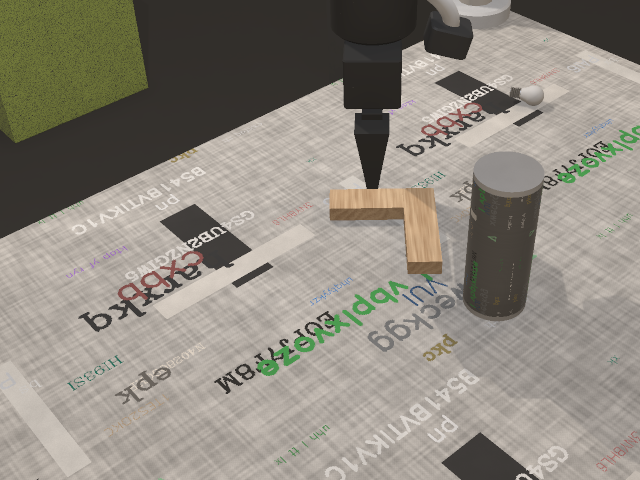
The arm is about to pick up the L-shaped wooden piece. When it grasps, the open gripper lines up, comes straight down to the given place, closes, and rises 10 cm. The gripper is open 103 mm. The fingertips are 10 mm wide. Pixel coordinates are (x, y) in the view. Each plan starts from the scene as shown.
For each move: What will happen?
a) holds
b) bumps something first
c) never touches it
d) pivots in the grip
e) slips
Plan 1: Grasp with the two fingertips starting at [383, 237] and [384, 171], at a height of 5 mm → a
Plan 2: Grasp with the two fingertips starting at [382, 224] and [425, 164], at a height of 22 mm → c
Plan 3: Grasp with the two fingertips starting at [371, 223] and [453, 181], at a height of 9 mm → a
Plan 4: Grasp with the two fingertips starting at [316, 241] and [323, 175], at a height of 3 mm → c
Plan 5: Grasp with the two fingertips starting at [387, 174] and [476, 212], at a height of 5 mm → e
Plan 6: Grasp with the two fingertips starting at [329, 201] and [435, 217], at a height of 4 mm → b
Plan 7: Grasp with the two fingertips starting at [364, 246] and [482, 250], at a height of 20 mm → b
